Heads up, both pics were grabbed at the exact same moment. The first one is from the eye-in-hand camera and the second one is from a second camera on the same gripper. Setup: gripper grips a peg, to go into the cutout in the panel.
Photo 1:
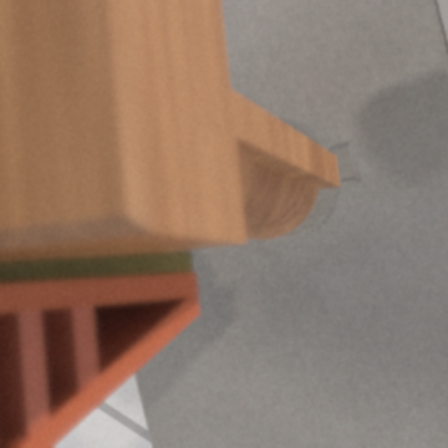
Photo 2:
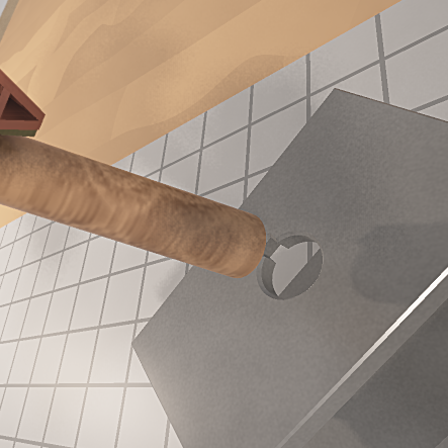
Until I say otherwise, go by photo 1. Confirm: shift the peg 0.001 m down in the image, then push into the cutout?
No. Tilt the peg's tail end 2° right and 10° down in the image, pivoting on its tip. Twist it 6° counterclockwise, as seen from its tail end. Then make that move, and slide it straight in.
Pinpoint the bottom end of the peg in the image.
(260, 180)
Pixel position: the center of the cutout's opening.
(277, 180)
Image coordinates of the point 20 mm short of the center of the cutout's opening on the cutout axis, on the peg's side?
(252, 200)
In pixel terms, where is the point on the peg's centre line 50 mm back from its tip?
(142, 138)
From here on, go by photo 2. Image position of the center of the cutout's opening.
(287, 264)
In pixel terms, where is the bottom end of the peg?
(241, 245)
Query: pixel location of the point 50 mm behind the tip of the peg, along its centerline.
(18, 172)
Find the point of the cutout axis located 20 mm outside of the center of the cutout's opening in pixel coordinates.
(216, 223)
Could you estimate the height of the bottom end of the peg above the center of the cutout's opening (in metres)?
0.012 m
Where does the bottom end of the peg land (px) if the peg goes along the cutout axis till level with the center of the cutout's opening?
(283, 269)
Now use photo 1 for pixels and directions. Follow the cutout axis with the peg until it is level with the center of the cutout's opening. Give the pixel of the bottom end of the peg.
(275, 169)
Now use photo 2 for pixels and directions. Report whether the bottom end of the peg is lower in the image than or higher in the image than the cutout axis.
lower
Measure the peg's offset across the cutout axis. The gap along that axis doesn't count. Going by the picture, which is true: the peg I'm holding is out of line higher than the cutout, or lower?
lower
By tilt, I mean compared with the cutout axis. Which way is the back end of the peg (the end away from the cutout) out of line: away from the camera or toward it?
Away from the camera
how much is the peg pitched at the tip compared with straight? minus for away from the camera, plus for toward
+2°
